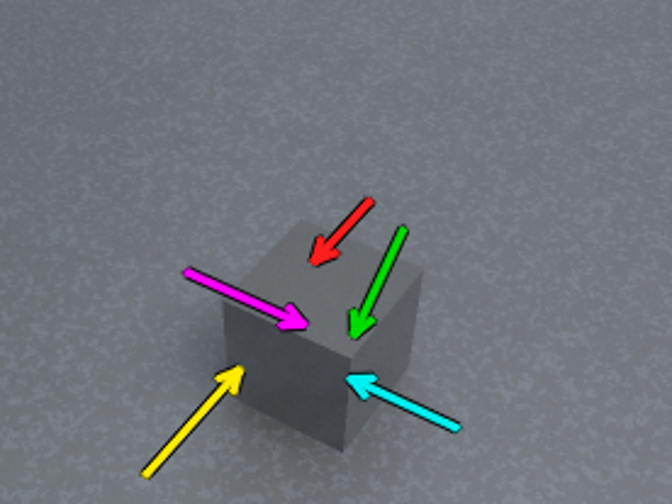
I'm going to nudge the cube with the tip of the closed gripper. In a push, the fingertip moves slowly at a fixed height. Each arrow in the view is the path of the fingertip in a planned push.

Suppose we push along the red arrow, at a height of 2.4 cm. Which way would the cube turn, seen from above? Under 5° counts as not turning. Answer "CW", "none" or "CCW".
CCW
